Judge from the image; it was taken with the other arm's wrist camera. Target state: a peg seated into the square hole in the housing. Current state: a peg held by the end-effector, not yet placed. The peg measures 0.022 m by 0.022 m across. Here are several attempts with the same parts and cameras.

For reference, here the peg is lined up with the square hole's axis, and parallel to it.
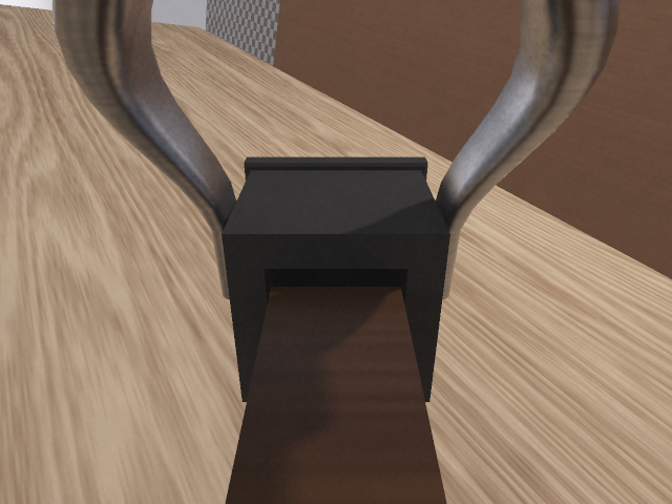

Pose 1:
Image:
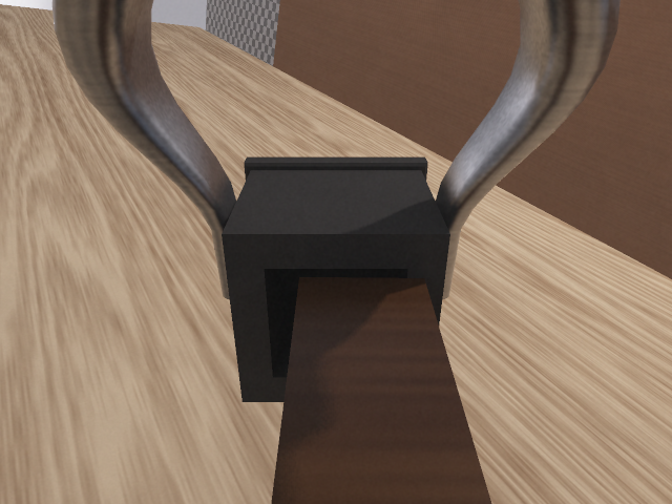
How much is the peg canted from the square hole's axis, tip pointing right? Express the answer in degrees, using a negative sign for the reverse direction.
0

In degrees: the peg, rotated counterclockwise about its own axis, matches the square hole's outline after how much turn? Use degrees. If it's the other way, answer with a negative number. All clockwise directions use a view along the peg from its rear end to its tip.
1
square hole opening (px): [335, 326]

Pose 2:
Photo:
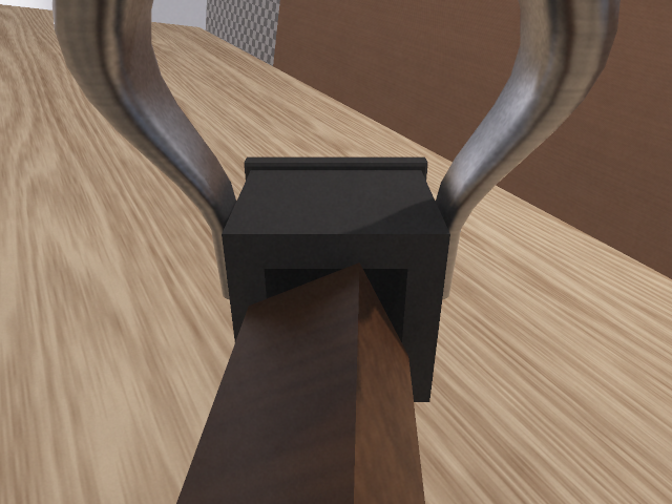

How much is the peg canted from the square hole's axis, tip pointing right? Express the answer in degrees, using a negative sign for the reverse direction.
3

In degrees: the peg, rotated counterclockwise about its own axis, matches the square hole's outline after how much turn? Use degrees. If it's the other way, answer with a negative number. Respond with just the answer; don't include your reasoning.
-26
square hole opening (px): [335, 326]

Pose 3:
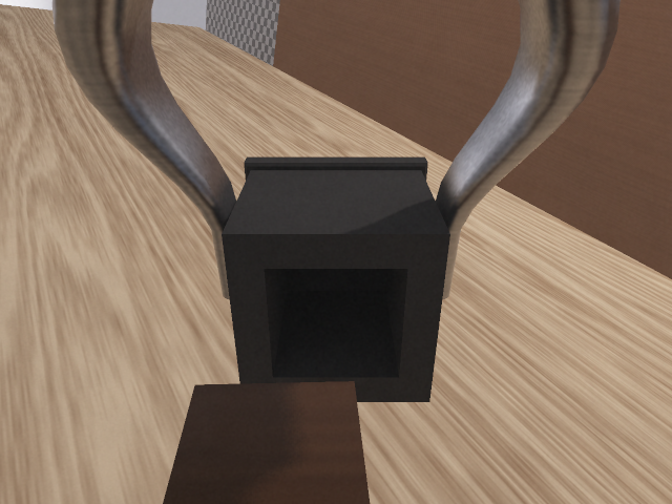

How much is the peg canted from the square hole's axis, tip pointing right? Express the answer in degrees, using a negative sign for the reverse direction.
-3

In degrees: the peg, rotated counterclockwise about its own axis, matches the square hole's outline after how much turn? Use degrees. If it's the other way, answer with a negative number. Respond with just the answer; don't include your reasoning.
1
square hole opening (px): [335, 326]

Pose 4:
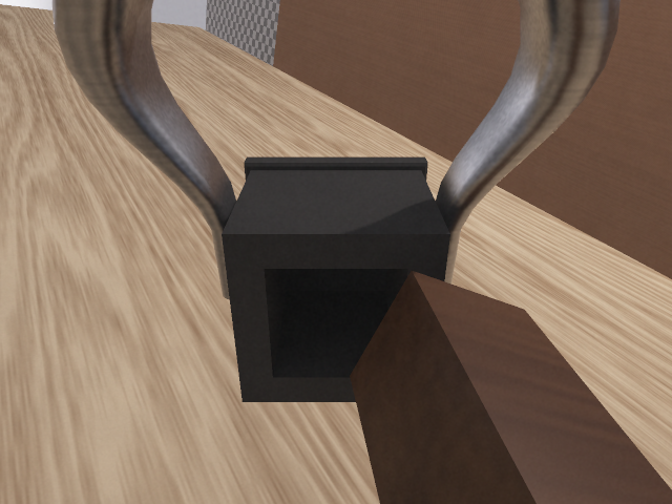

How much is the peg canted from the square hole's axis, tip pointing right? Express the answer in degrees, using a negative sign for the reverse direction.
-8

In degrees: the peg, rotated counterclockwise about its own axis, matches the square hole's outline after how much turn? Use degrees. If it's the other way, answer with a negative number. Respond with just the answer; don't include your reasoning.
25
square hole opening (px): [335, 326]

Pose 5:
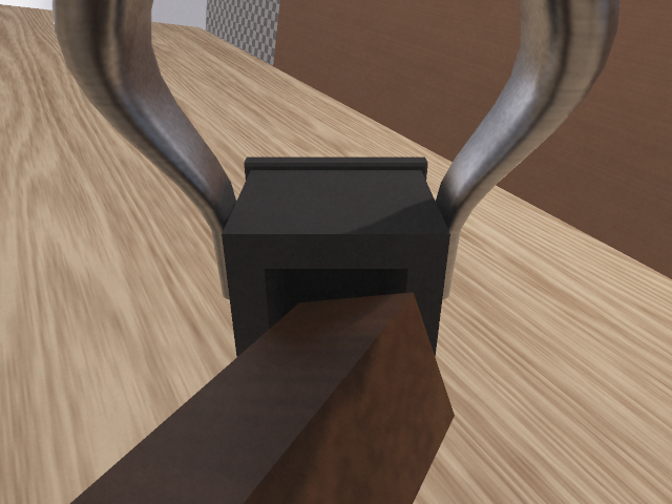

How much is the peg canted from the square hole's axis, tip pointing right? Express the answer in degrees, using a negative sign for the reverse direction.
30

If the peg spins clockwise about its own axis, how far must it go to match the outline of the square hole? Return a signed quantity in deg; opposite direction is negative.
23
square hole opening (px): [335, 326]

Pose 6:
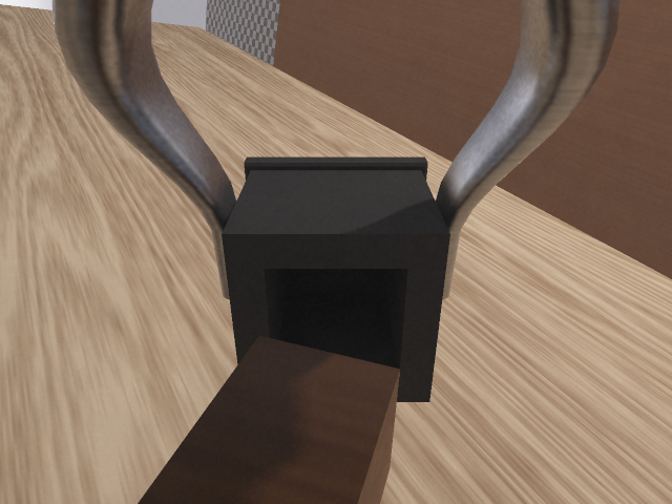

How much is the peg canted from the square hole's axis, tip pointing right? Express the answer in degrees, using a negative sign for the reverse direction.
19

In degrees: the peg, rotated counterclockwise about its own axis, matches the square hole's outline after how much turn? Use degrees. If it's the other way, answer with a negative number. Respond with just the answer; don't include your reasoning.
1
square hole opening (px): [335, 326]

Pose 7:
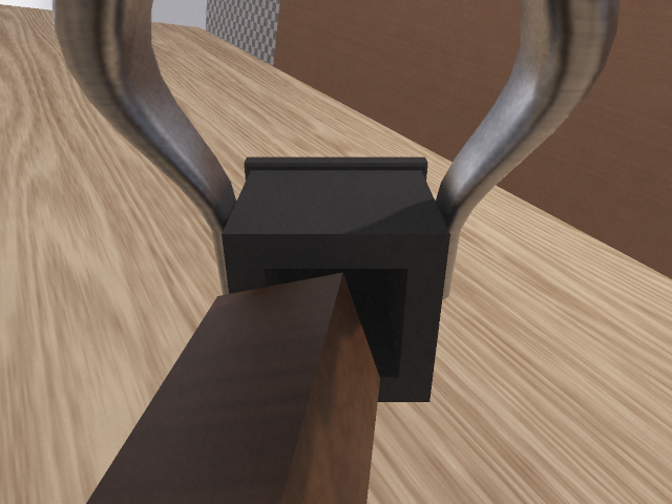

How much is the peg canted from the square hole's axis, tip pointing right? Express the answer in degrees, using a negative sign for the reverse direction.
9

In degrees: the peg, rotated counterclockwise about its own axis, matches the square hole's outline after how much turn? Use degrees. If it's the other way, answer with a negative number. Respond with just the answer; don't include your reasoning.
-18
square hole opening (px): [335, 326]
